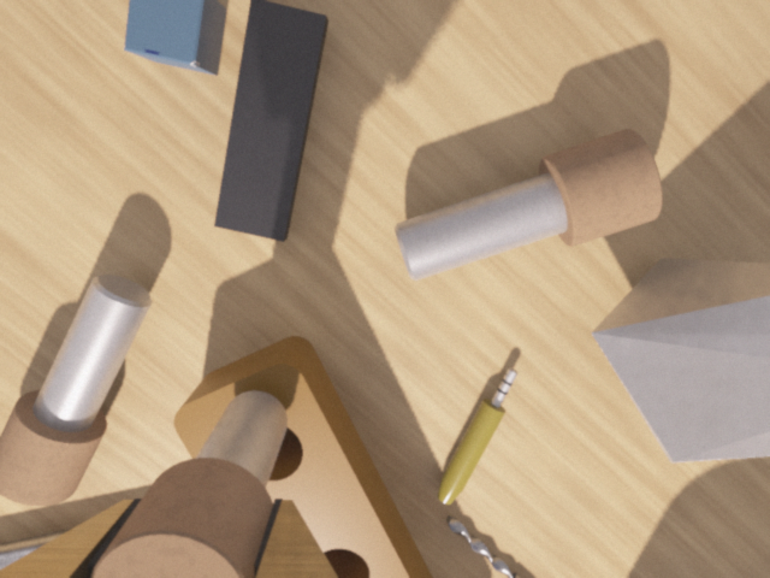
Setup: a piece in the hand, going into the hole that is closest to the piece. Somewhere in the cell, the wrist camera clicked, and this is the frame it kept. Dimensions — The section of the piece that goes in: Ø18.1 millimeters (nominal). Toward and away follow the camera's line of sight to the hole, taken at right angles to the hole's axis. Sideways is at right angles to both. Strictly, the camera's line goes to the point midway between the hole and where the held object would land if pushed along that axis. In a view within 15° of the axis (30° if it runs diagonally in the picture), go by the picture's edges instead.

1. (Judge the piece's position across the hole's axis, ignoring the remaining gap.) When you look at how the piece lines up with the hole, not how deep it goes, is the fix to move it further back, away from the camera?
Yes

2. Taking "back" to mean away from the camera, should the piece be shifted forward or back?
back

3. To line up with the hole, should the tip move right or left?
Right

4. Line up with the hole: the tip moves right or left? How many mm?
Right, 8 mm

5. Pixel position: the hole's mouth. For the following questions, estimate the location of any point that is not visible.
(270, 452)

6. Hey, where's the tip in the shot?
(256, 418)

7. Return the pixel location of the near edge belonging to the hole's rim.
(282, 424)

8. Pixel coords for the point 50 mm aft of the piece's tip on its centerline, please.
(207, 523)

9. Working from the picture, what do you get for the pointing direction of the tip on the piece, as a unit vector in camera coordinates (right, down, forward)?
[0.00, -0.22, 0.97]

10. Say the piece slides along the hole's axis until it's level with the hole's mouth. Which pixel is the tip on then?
(260, 411)

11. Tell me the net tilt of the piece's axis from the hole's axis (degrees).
0.0 deg
